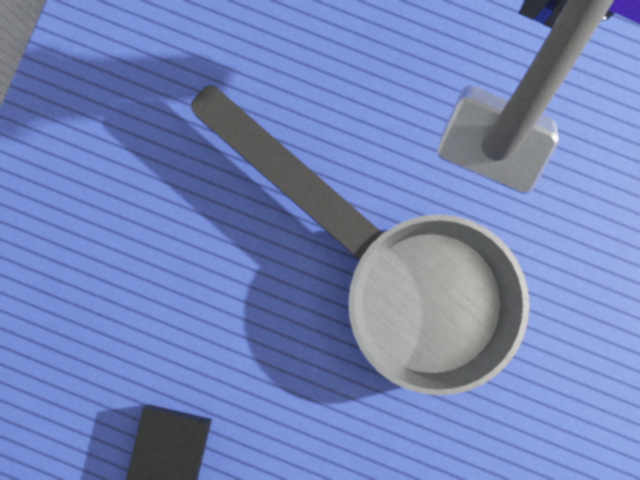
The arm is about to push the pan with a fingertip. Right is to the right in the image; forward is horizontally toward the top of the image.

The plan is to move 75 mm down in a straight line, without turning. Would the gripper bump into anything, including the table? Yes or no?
No
